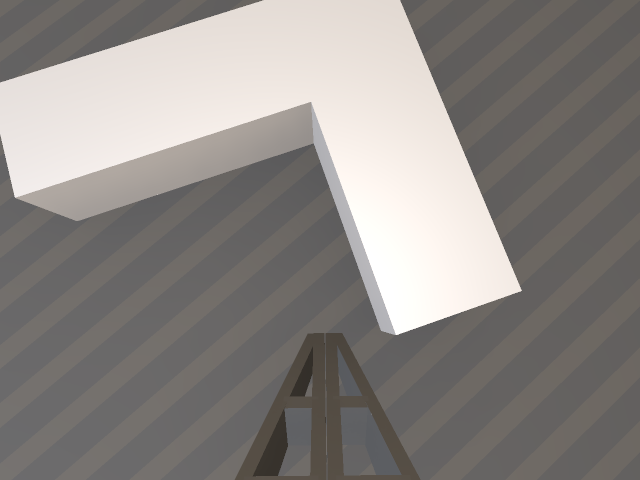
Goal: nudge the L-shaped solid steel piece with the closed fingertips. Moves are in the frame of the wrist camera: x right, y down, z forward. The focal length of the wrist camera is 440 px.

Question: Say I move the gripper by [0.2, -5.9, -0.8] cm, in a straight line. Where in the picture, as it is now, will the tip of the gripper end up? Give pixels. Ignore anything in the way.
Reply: [332, 97]

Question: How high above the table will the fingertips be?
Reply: 2.6 cm

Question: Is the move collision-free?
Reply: No.
